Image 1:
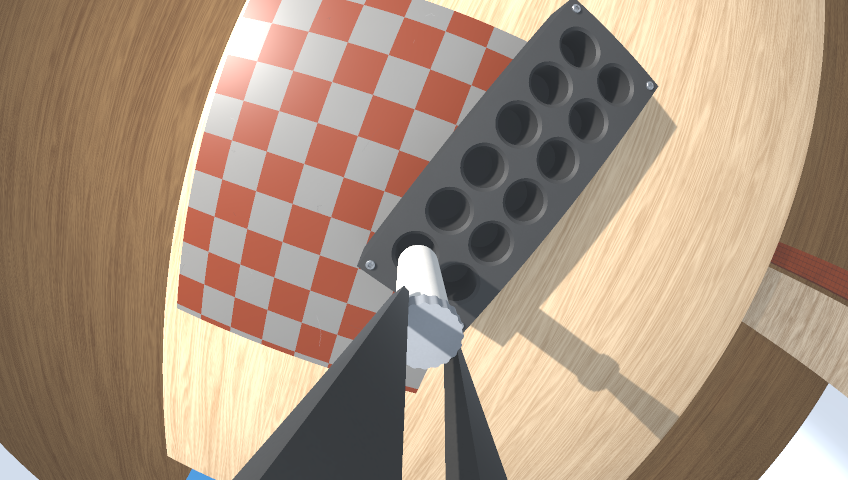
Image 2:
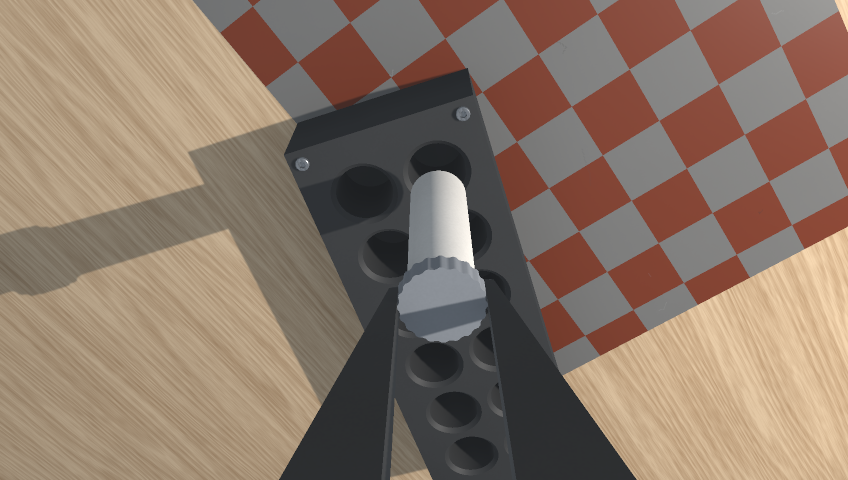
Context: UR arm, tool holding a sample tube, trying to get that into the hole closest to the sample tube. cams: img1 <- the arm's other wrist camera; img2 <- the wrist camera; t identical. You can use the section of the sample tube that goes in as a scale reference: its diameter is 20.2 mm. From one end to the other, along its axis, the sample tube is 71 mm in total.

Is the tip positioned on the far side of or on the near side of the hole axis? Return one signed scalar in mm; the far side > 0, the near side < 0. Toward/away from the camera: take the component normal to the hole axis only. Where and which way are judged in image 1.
-0.6

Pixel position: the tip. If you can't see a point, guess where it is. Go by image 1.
(418, 263)

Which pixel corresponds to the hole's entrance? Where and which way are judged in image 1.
(415, 254)

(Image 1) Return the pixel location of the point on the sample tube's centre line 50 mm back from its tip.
(422, 308)

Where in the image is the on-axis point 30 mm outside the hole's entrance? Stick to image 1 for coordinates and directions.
(416, 273)

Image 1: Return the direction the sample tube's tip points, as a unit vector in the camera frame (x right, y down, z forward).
[-0.05, -0.28, 0.96]

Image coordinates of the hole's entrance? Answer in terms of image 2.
(437, 172)

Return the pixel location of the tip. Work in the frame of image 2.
(438, 194)

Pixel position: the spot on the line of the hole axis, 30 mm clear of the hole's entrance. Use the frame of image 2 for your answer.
(438, 207)

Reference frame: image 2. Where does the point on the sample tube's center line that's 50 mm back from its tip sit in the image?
(440, 266)

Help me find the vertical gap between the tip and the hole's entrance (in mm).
17.5 mm

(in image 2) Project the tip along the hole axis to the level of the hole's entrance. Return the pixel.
(437, 175)

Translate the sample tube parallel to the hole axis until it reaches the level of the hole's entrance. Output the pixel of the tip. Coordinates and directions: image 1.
(417, 253)
